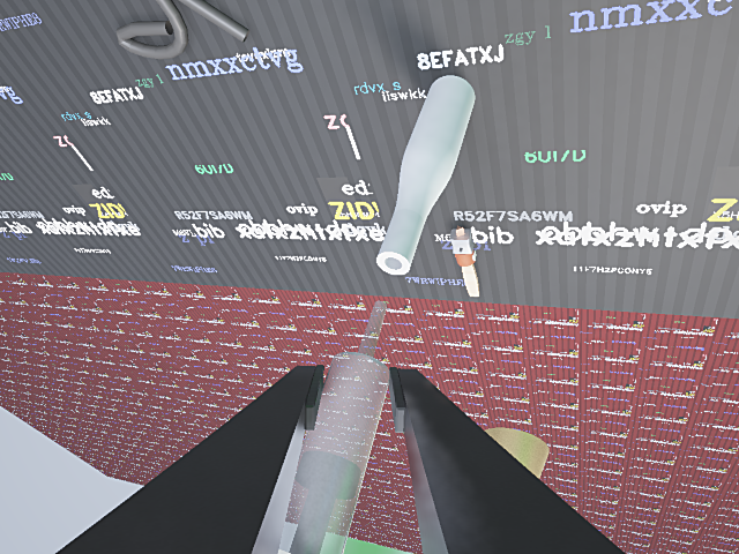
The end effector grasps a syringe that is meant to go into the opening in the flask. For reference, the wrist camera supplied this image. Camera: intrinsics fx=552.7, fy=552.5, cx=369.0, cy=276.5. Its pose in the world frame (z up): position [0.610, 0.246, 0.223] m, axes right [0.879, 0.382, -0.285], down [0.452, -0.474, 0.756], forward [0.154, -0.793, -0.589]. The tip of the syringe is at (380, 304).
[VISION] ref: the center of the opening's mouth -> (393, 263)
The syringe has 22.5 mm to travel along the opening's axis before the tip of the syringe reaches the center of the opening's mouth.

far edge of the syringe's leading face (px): (379, 308)
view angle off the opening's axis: 52 degrees
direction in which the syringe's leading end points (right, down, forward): [0.26, -0.76, 0.60]
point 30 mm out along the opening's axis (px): (368, 333)
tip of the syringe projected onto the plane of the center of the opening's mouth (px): (399, 252)
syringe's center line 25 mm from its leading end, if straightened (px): (357, 372)

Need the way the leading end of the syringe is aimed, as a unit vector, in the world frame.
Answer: [-0.03, -0.01, -1.00]

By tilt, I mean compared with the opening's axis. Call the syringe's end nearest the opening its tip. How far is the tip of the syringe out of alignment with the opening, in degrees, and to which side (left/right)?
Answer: 2 degrees, left

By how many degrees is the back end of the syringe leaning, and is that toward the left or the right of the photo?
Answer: 2°, toward the right.

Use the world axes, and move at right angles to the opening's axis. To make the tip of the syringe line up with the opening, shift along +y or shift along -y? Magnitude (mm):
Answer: 7 mm -y

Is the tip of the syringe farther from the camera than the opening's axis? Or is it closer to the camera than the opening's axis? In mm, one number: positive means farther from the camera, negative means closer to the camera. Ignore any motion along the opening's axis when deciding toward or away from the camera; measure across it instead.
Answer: -7

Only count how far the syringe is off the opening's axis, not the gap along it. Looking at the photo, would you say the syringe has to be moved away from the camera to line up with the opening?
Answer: Yes

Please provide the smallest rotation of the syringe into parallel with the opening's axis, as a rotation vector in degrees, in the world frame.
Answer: [1, -2, 0]

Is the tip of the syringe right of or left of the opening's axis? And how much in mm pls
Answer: 1 mm right

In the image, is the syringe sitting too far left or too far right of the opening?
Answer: Right
